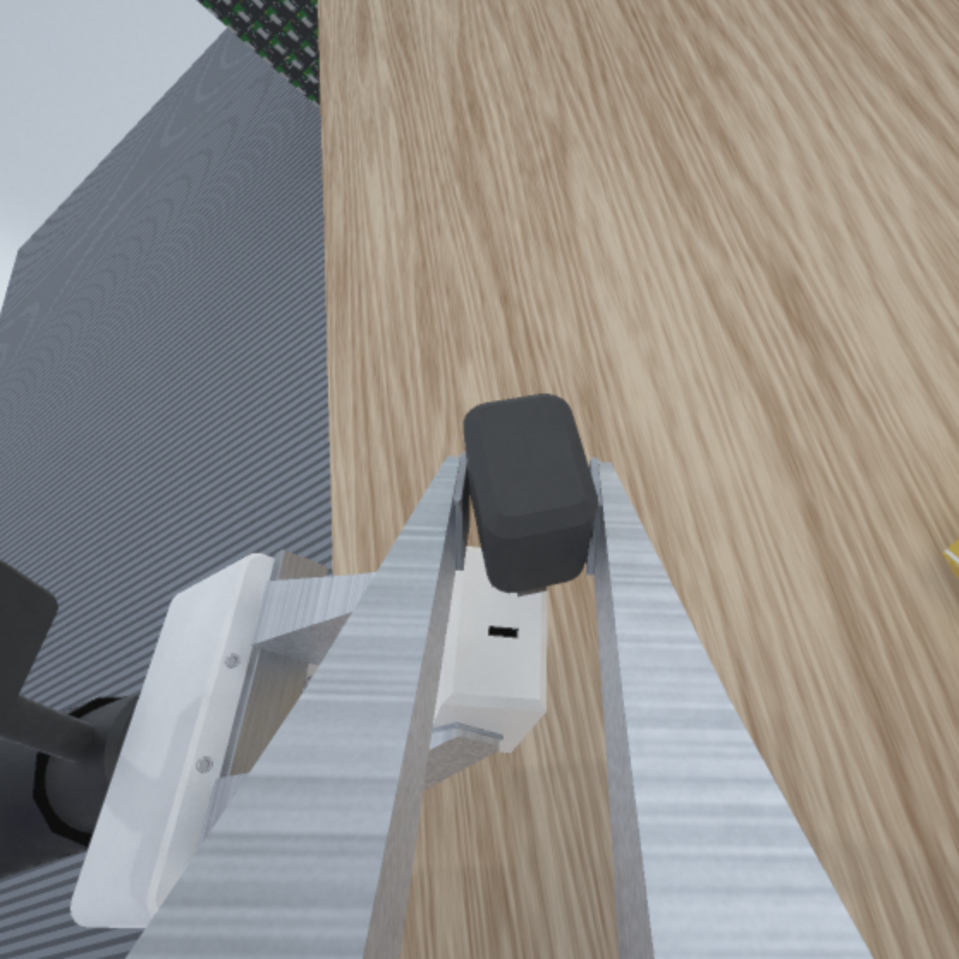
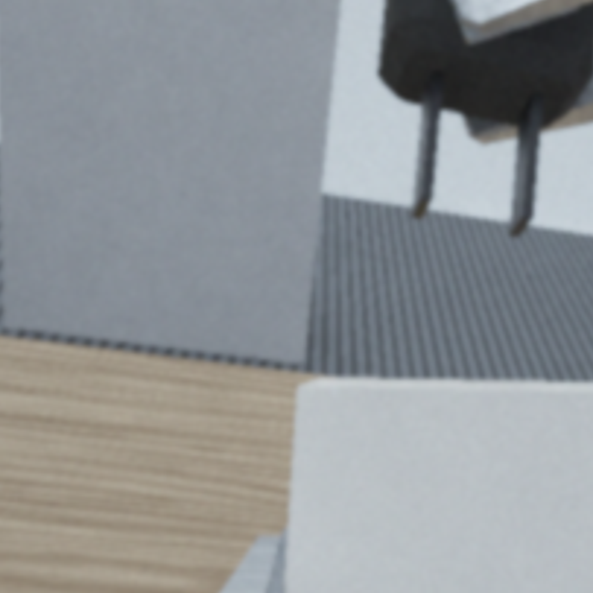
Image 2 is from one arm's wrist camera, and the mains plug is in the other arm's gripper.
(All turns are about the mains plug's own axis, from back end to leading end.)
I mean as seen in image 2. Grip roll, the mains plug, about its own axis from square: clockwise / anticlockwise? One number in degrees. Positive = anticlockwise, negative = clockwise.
-14

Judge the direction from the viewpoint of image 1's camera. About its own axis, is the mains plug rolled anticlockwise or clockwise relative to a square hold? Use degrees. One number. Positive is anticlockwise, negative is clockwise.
14

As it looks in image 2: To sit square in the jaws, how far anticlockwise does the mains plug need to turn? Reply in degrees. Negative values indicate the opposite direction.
14

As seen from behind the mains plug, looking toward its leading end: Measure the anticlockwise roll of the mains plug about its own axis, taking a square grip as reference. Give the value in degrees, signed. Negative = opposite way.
14

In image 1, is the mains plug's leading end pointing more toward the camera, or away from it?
Away
